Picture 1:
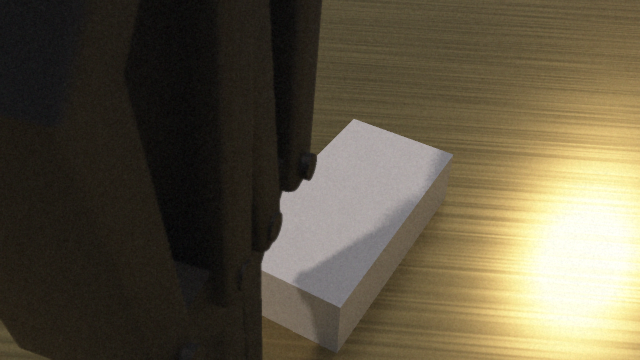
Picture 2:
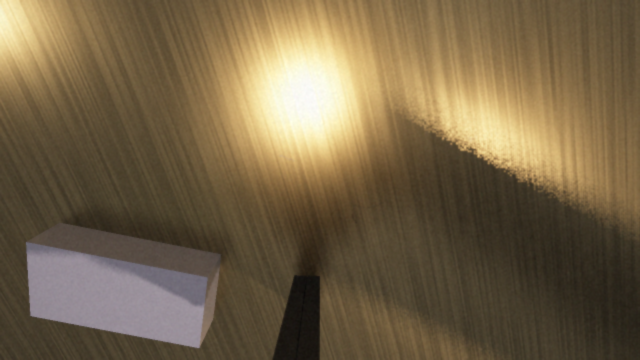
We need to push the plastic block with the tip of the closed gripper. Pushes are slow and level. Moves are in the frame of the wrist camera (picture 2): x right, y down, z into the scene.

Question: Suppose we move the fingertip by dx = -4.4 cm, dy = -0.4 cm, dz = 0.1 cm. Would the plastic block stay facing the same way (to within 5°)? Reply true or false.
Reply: true
